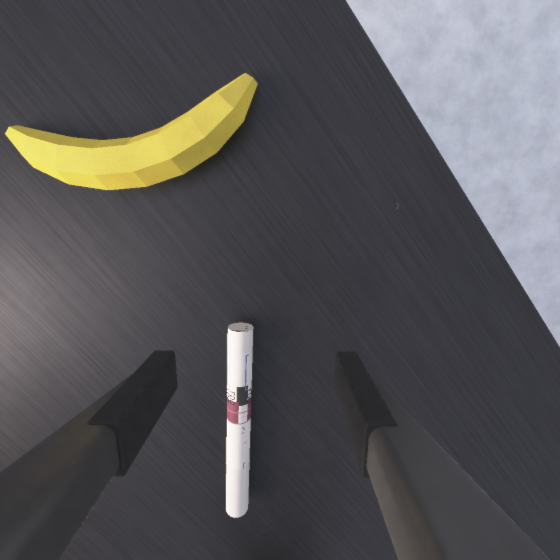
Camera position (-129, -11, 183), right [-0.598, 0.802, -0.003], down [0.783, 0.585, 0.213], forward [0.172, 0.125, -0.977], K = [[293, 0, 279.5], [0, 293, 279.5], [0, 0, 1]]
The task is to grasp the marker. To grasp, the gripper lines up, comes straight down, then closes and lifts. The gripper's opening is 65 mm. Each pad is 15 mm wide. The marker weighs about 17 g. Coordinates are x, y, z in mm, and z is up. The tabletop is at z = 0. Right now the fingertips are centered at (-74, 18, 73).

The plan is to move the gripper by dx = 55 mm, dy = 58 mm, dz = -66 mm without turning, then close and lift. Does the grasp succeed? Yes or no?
No
